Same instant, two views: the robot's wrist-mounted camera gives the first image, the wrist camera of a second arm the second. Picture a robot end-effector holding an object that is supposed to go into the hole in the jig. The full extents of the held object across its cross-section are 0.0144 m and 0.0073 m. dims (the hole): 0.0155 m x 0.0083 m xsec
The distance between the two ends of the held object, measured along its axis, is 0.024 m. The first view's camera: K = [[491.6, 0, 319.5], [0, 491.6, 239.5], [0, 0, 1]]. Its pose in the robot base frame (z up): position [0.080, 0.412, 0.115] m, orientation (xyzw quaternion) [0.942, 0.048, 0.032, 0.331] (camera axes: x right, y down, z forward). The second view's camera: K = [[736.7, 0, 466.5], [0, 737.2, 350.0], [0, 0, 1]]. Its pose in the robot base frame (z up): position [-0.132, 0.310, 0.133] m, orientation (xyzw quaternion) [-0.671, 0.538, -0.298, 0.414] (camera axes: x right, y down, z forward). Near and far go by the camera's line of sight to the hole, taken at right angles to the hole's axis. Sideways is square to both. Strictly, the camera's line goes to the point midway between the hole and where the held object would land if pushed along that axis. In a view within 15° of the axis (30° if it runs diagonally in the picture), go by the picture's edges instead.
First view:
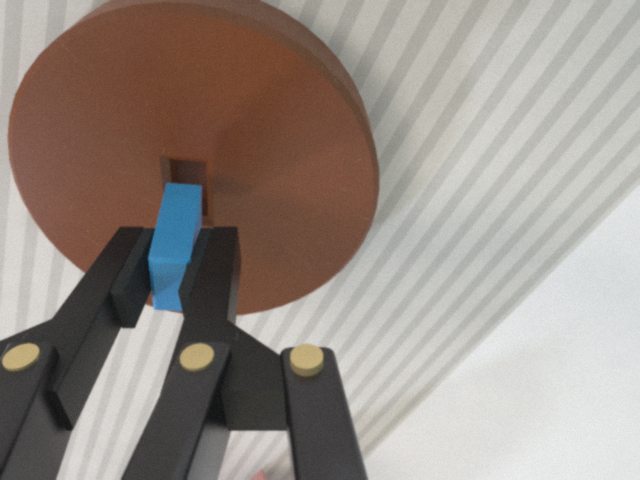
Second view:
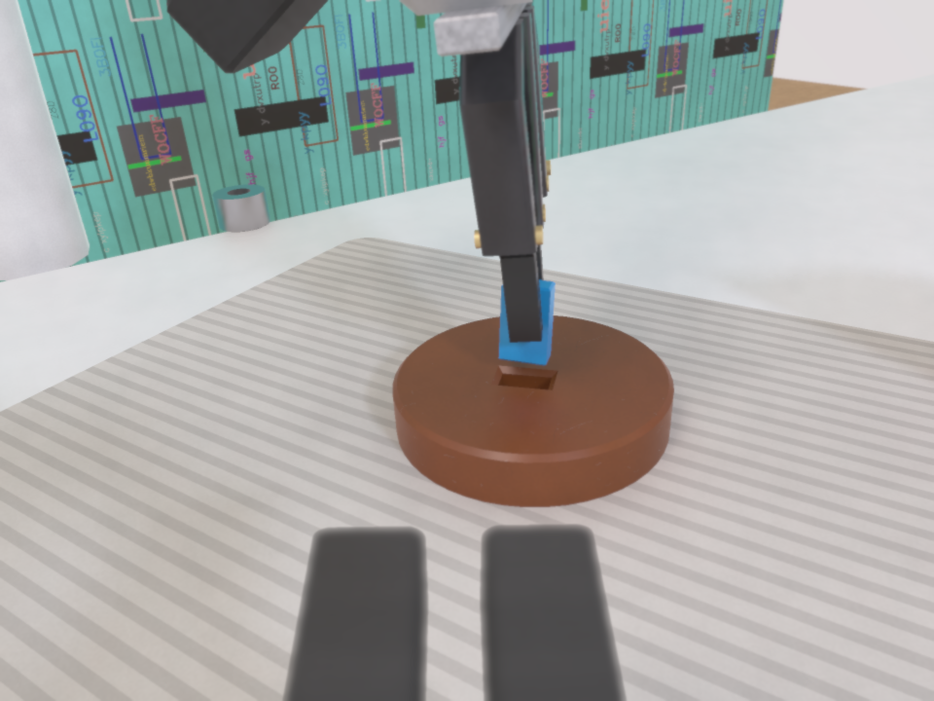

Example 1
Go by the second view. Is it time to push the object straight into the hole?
Not yet. Tilt the object's tail end 3 degrees left and 3 degrees to the near side, pivoting on its tip. Turn it 2 degrees counterclockwise, as seen from its tail end. Then guide it straight in.
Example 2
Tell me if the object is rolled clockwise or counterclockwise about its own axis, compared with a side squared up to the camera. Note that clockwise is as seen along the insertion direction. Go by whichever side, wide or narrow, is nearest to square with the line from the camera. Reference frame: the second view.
clockwise
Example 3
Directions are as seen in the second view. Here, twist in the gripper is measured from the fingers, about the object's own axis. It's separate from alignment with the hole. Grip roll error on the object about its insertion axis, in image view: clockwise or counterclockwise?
clockwise
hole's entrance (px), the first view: (188, 192)
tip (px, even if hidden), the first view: (185, 208)
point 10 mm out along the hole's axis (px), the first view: (180, 217)
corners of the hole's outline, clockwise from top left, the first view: (167, 162), (205, 165), (207, 220), (172, 217)
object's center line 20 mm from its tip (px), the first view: (173, 271)
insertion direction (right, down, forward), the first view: [-0.03, -0.63, 0.78]
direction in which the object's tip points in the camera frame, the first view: [-0.09, -0.66, 0.74]
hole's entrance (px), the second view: (524, 377)
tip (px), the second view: (524, 358)
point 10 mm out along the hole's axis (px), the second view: (524, 348)
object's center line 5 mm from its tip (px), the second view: (525, 343)
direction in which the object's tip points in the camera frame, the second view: [-0.01, 0.90, 0.43]
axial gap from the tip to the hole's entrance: 6 mm
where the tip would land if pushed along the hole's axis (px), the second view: (524, 376)
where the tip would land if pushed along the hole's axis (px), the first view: (190, 192)
